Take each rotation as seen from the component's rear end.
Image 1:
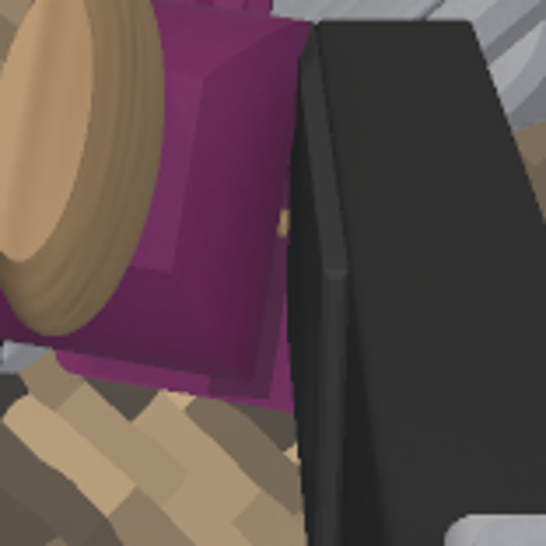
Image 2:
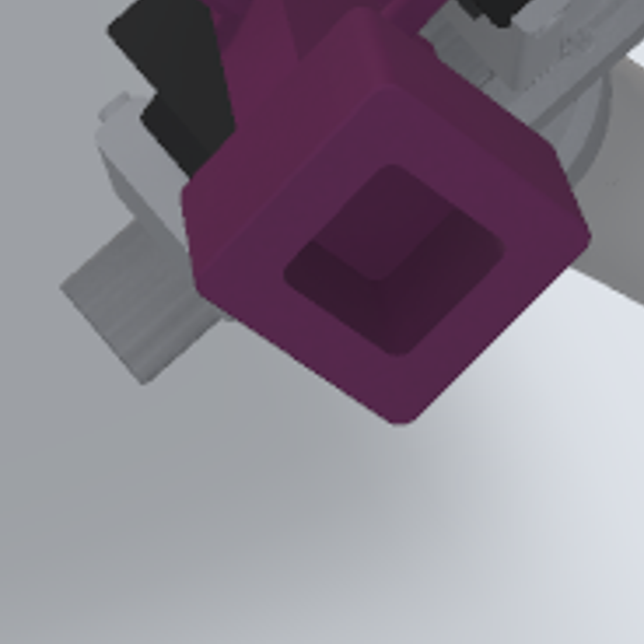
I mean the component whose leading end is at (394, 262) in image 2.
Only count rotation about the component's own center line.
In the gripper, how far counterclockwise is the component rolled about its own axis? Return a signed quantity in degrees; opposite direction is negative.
-9.9
